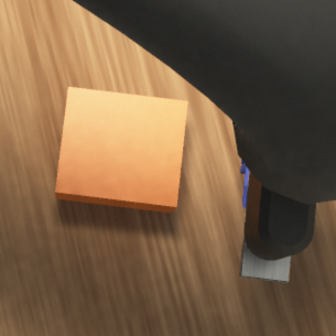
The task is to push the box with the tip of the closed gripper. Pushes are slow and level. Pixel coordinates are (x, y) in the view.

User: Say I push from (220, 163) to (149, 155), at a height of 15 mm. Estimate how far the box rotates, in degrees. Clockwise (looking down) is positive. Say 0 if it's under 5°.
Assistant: 0
